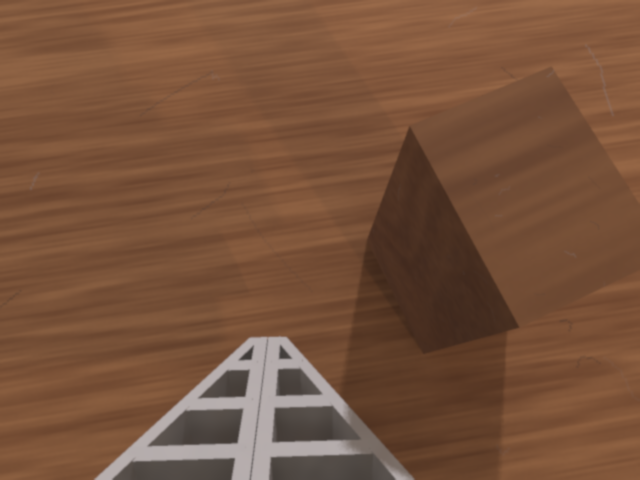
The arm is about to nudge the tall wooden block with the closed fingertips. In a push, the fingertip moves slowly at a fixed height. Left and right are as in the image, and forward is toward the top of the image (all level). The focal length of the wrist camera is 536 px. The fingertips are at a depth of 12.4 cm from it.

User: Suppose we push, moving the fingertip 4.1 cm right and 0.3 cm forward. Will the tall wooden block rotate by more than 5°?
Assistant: Yes

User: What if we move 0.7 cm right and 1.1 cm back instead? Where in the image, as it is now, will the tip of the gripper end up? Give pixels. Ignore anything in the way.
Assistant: [299, 394]

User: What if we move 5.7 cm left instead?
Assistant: [18, 344]
